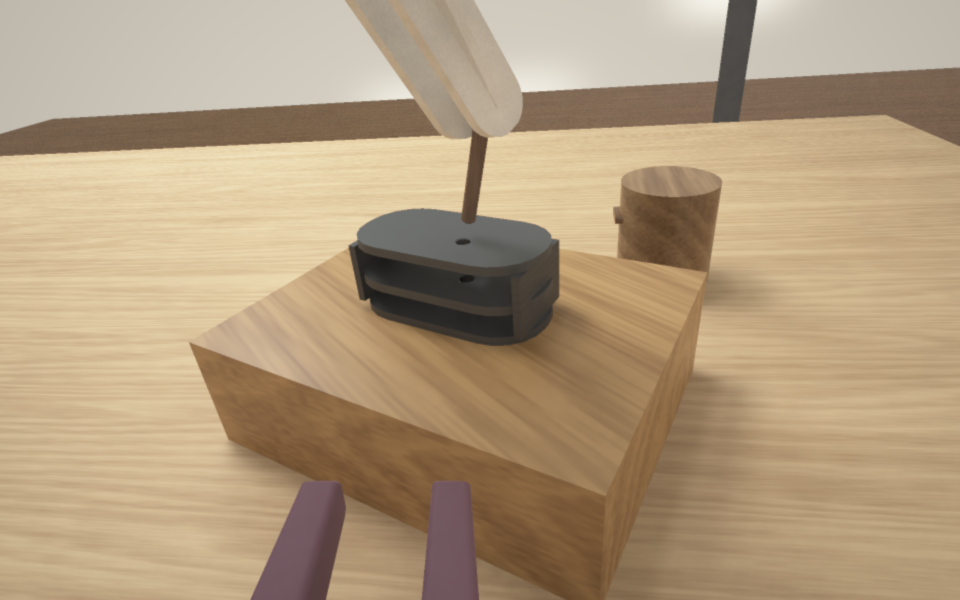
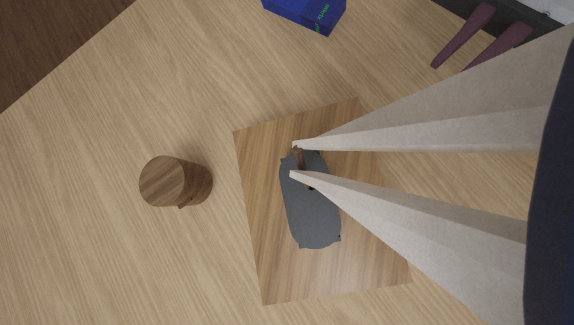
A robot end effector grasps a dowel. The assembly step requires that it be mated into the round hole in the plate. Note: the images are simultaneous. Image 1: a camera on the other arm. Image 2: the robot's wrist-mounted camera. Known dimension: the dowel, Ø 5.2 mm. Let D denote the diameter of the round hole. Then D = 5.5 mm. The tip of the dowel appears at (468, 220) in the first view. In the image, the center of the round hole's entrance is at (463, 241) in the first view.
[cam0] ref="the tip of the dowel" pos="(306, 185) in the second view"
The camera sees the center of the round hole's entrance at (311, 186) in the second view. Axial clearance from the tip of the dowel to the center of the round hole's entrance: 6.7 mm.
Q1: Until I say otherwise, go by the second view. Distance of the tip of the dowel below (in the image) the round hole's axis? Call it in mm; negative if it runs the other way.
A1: 0

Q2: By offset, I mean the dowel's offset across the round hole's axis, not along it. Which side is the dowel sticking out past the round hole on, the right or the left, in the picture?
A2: left

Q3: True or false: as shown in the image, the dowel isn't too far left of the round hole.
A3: False

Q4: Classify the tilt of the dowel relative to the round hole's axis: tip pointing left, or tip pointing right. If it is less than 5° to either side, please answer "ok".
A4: ok

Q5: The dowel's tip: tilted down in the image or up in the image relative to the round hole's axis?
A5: Down

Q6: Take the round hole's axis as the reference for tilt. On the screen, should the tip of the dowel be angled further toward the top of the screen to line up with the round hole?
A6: Yes

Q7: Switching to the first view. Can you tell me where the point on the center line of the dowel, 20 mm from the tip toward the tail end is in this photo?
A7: (475, 170)

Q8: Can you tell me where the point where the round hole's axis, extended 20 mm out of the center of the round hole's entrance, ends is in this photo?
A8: (457, 186)

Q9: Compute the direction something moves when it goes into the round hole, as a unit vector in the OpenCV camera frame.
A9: [0.07, 0.86, 0.50]

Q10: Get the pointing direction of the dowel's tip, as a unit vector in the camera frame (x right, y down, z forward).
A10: [-0.13, 0.73, 0.67]

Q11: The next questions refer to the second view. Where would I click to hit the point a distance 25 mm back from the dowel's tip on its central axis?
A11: (303, 172)

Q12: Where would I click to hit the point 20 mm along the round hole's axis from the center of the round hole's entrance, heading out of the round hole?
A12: (308, 184)

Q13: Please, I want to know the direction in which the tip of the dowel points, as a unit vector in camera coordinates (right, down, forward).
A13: [0.16, 0.44, 0.89]

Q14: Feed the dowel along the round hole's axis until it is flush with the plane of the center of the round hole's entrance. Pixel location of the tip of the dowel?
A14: (307, 186)

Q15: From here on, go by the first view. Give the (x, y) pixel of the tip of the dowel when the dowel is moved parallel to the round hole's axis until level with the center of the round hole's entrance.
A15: (469, 238)

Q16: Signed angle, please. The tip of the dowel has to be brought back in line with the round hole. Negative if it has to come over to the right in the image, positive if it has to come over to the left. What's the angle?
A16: -11°

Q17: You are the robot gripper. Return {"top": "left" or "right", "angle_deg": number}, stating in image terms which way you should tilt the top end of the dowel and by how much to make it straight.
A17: {"top": "left", "angle_deg": 11}
